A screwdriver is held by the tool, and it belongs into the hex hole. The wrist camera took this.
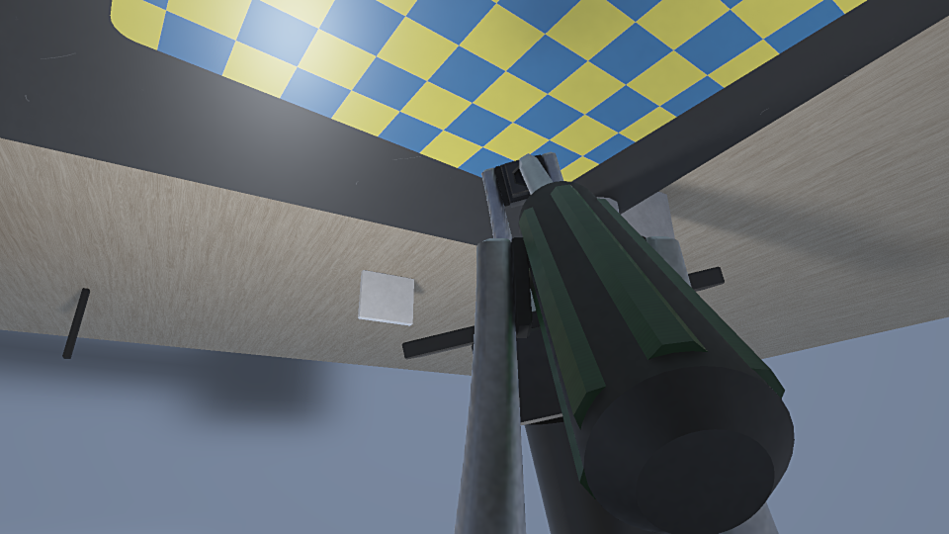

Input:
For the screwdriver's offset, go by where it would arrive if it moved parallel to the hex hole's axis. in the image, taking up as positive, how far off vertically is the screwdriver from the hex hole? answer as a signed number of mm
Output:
-1.1 mm
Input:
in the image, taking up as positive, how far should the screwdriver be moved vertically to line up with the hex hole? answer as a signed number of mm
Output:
+1.1 mm
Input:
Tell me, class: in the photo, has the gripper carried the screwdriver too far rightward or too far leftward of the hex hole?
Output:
It has carried it too far rightward.
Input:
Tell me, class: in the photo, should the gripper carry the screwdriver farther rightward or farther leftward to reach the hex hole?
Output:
It should carry it farther leftward.
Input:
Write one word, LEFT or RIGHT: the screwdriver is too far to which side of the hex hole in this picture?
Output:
RIGHT
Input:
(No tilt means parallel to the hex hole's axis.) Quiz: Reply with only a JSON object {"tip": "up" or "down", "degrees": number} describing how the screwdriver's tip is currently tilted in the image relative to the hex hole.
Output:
{"tip": "up", "degrees": 21}
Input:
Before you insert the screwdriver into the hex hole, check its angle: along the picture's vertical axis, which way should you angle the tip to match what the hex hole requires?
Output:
Down
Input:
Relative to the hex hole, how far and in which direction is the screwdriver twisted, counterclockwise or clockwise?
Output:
It's twisted 15° clockwise.
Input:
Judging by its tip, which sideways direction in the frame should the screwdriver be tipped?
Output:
Right
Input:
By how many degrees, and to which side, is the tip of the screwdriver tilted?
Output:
5° to the left
